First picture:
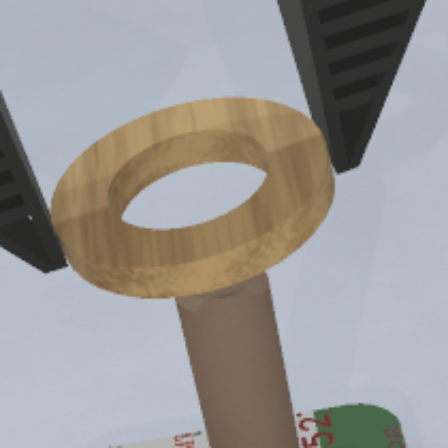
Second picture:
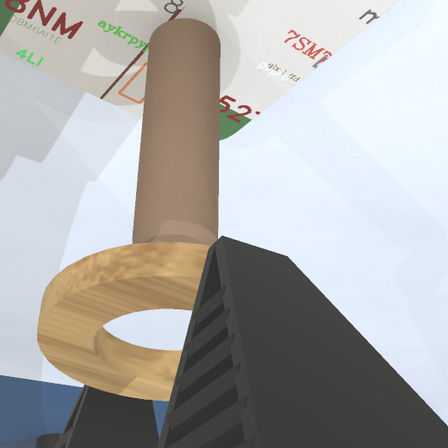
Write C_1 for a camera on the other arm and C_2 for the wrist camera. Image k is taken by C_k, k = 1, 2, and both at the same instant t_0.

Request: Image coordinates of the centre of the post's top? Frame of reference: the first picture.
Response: (219, 277)
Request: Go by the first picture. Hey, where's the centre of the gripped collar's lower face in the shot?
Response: (199, 210)
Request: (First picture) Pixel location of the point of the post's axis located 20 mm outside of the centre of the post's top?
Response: (194, 158)
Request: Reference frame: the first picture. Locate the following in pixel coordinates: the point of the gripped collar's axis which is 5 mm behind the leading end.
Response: (189, 181)
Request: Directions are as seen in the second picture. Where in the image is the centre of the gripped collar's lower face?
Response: (171, 315)
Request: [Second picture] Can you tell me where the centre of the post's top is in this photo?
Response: (174, 251)
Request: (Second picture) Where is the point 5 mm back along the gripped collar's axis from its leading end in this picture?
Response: (171, 345)
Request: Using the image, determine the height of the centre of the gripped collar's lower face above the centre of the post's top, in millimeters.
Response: 12.0
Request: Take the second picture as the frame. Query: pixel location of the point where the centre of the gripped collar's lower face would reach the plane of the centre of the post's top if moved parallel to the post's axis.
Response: (174, 248)
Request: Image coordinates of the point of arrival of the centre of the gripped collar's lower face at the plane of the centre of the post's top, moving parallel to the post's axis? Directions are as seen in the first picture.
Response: (214, 279)
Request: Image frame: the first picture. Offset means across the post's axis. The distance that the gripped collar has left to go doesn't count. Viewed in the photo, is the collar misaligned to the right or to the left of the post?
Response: Left
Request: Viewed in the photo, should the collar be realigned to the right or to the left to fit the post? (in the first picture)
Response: Right
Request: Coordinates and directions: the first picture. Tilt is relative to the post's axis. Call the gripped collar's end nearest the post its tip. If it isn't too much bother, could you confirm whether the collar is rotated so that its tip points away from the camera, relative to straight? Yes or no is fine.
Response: Yes
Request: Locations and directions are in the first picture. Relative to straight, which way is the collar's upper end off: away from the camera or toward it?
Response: Its upper end is off toward the camera.
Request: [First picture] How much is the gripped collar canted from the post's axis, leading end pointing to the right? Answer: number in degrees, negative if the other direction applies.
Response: 5.6
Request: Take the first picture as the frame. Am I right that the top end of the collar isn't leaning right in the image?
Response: Yes
